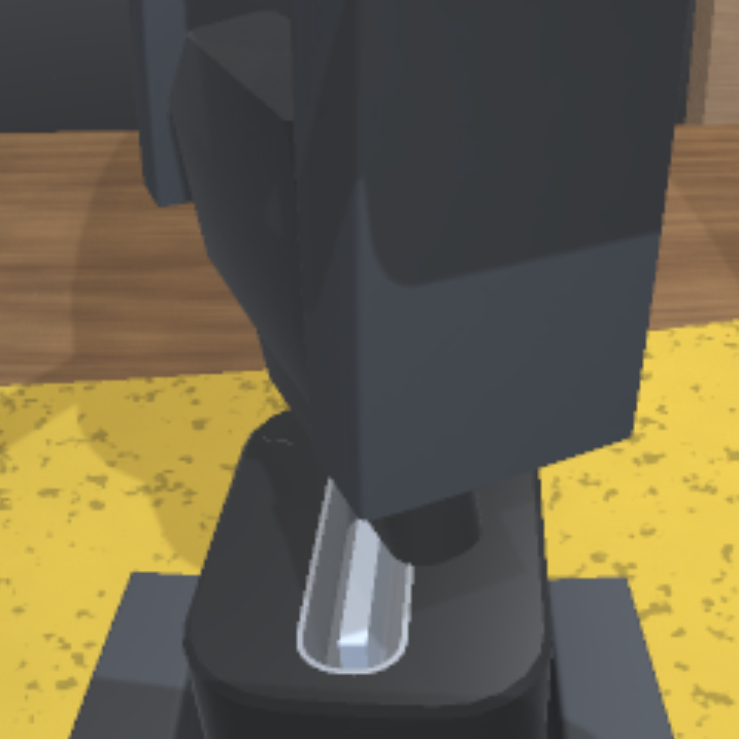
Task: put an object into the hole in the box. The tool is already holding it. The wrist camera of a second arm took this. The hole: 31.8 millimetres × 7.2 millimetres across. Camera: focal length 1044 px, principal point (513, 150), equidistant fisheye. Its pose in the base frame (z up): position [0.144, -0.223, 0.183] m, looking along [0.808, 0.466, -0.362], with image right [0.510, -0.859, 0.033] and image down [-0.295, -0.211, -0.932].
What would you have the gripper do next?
Tilt the object's rear end 8.3 degrees right and 3.2 degrees away from the camera, pivoting on its leading end. Roll it 28.8 degrees clockwise, as seen from its rear end. Then push it straight in.
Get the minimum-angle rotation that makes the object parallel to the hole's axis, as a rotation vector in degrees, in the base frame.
[4, 8, 0]
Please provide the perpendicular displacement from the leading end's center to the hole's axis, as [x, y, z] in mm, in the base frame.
[0.0, 0.0, 0.0]
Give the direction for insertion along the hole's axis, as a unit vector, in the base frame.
[-0.03, -0.03, -1.00]
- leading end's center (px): (362, 442)
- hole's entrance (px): (366, 531)
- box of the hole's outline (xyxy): [296, 424, 420, 671]
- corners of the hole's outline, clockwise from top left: (345, 424), (420, 427), (398, 671), (296, 666)
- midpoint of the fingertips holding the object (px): (325, 280)
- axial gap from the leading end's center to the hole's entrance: 9.1 mm
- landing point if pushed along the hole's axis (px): (367, 531)
